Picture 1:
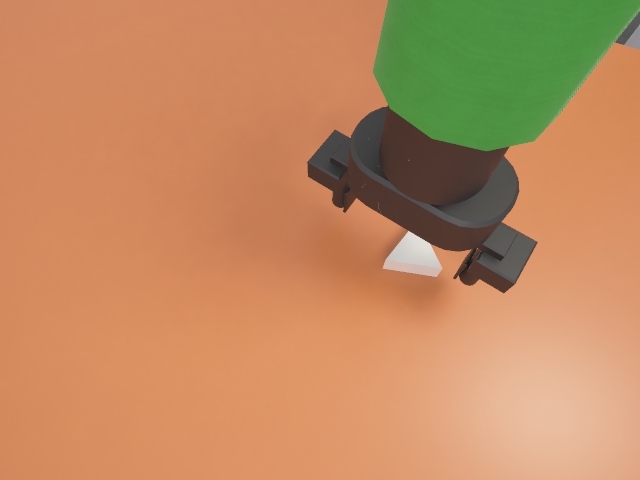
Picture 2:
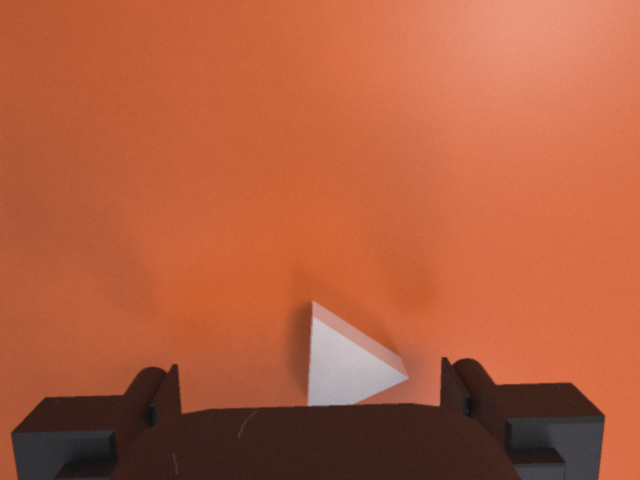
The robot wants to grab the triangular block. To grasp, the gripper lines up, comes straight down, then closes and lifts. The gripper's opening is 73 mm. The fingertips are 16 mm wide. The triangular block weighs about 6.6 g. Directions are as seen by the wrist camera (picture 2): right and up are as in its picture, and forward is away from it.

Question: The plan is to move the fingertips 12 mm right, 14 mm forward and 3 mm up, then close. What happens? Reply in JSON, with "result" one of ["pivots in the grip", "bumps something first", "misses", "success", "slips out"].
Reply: {"result": "success"}

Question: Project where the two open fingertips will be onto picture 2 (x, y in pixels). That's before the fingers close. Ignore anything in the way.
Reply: (231, 367) and (468, 361)

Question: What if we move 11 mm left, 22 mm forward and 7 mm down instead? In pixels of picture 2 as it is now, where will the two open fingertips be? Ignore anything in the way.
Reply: (164, 390) and (391, 384)
